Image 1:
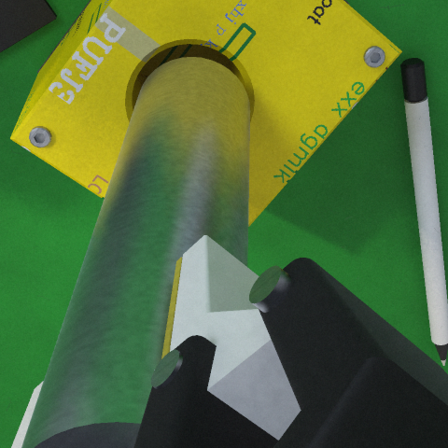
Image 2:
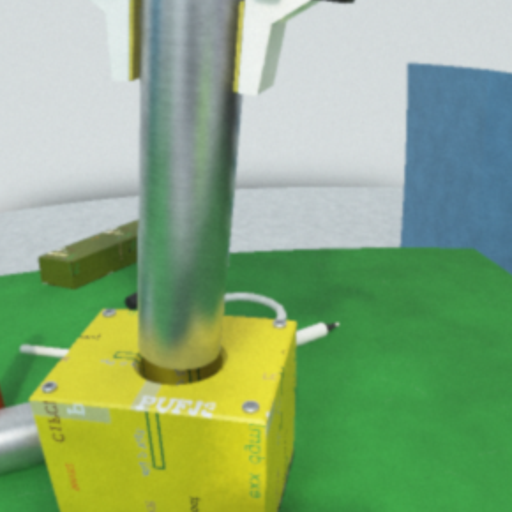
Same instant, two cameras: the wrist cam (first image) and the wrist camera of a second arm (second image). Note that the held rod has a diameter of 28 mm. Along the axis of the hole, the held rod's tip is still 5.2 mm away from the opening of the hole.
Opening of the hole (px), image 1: (190, 103)
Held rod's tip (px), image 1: (193, 110)
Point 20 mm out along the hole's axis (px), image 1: (194, 129)
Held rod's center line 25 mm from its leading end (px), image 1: (186, 156)
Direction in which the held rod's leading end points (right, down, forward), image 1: [-0.01, -0.50, 0.86]
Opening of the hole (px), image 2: (180, 359)
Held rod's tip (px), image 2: (179, 345)
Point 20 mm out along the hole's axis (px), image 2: (174, 307)
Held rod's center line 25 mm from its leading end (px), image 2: (182, 280)
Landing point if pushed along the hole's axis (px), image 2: (180, 358)
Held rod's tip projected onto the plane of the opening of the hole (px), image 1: (192, 104)

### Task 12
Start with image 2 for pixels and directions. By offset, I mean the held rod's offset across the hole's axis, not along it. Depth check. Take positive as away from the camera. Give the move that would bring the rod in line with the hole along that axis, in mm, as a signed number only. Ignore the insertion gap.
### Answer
-0.6

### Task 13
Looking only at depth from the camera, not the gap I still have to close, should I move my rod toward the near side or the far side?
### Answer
Toward the near side.

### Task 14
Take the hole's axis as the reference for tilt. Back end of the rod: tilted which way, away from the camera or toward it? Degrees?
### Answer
Toward the camera, 5.1°

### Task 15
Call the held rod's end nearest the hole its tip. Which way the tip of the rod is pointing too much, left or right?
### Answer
It points too much to the left.

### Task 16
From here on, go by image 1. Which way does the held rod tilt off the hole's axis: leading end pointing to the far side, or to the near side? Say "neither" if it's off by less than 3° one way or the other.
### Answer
Near side

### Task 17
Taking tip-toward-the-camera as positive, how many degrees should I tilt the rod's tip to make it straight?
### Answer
-3.9 degrees
